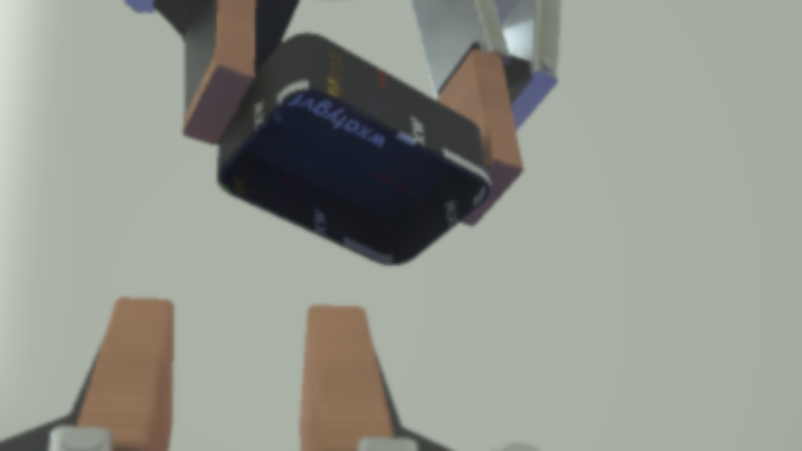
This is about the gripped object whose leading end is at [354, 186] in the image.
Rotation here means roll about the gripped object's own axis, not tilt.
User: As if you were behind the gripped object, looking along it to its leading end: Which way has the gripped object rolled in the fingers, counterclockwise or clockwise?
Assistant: counterclockwise

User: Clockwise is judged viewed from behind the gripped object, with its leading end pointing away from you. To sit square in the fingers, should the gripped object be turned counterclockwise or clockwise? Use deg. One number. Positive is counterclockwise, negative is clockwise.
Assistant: -11

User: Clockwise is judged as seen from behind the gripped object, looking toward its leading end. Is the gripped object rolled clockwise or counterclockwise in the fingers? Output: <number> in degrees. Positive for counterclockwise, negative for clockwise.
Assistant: 11
